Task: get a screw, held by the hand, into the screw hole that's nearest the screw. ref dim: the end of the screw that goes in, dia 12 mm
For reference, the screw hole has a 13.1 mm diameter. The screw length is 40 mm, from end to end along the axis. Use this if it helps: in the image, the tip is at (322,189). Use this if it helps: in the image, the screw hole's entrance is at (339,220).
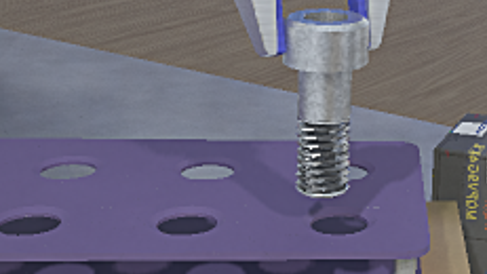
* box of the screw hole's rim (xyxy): [310, 209, 367, 231]
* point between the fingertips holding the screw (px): (320,52)
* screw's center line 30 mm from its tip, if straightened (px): (325,59)
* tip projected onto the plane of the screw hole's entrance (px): (321,224)
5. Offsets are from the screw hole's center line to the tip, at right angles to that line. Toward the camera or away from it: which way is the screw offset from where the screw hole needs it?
Toward
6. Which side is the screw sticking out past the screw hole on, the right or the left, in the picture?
left
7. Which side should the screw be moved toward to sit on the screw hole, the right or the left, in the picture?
right
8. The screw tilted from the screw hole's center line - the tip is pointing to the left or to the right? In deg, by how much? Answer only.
0 degrees
